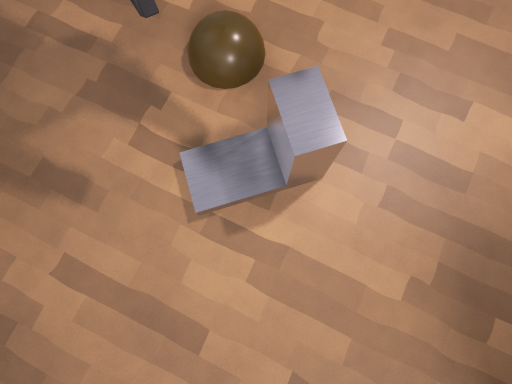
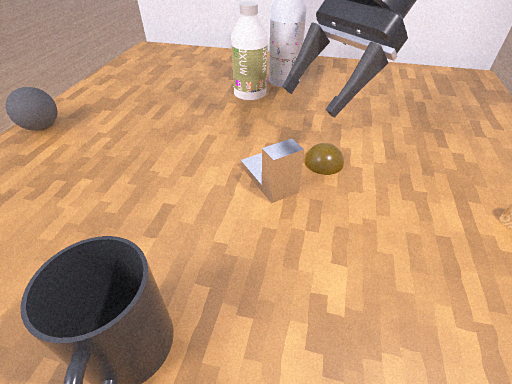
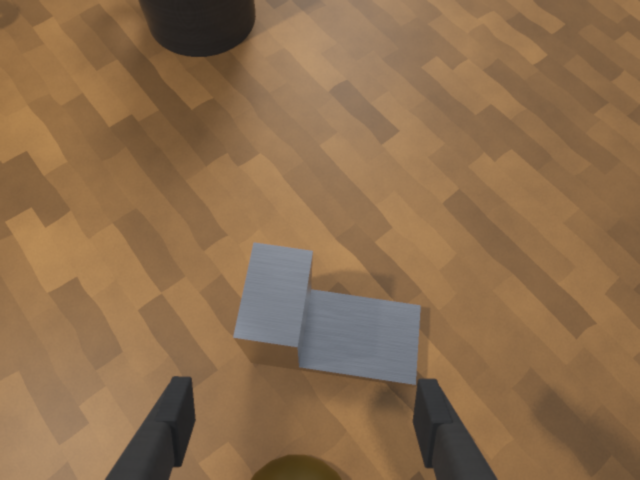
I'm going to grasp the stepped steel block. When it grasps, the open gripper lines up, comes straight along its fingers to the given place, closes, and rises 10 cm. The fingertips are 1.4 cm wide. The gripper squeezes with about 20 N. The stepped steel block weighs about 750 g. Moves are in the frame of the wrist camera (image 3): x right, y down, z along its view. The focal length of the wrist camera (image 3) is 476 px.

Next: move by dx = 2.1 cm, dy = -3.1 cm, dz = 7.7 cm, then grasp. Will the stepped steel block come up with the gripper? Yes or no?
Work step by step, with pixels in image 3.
Open fingertips: (285, 274) and (427, 277)
Their height above the table: 4.8 cm
Way in: a finger hits the stepped steel block at (269, 331).
Answer: No
